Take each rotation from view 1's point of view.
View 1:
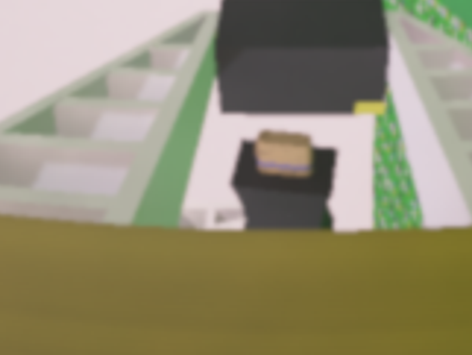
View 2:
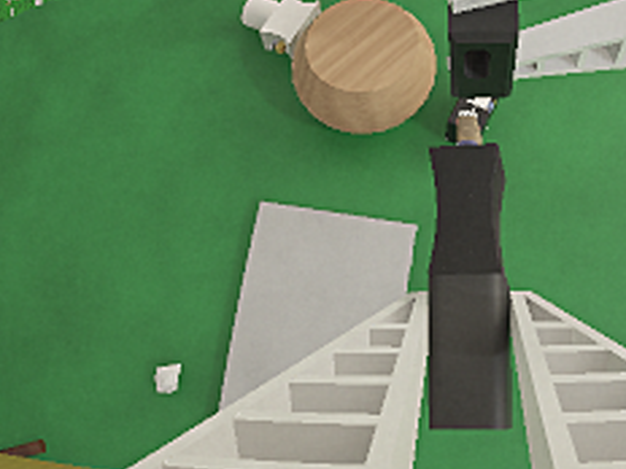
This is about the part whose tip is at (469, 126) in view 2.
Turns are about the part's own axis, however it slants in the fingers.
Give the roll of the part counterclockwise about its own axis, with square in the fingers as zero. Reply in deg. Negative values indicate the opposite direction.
-7
